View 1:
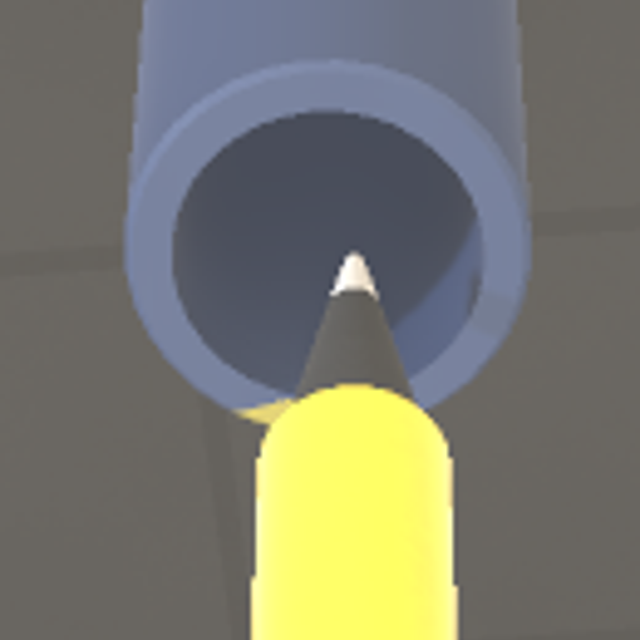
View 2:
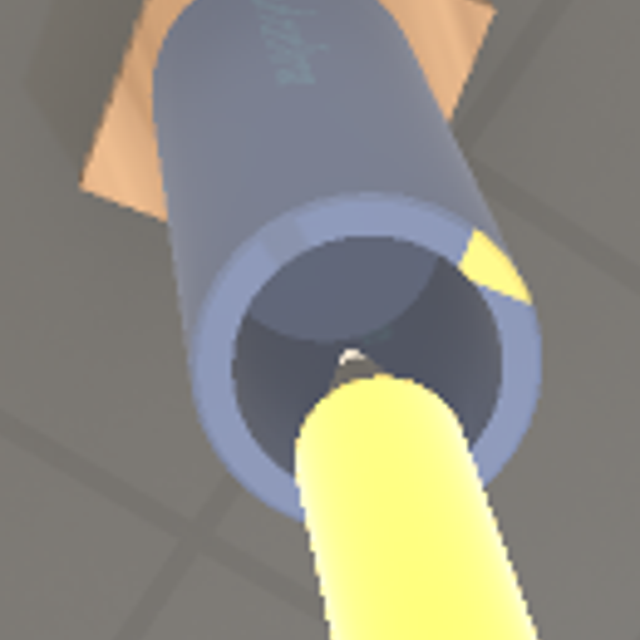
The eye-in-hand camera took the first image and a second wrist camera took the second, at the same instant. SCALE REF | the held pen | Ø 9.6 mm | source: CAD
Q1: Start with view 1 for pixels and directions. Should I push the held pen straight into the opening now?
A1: Yes. It's lined up and straight, so slide it straight in.
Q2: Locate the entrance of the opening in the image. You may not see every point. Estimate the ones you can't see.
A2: (328, 260)
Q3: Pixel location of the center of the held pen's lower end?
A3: (354, 262)
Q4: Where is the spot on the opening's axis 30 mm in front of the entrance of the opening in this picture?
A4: (324, 606)
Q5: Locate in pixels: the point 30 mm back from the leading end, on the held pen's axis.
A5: (354, 609)
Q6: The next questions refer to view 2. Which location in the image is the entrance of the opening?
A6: (368, 368)
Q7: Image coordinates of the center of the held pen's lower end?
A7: (351, 356)
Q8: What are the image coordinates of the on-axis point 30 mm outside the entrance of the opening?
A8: (421, 543)
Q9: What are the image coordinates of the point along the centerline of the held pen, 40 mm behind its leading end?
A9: (421, 599)
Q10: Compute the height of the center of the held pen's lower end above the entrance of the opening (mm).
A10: 0.2 mm
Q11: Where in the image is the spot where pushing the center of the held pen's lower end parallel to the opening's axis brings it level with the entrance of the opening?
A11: (350, 355)
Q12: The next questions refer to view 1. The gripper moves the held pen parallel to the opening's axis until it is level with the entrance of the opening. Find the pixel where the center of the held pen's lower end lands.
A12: (354, 261)
